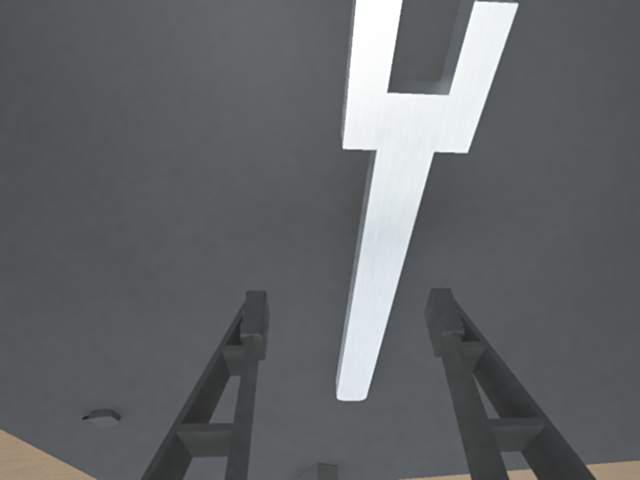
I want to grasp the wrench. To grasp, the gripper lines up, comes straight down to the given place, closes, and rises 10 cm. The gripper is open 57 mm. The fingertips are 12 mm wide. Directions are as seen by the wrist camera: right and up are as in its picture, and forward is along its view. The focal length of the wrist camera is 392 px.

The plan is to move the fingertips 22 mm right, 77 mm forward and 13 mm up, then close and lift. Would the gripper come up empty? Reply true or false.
false

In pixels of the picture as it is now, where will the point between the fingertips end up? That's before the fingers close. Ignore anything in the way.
(378, 256)

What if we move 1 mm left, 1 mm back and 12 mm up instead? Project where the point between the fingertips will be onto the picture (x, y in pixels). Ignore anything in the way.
(345, 269)

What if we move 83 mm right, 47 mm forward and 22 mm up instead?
(514, 240)
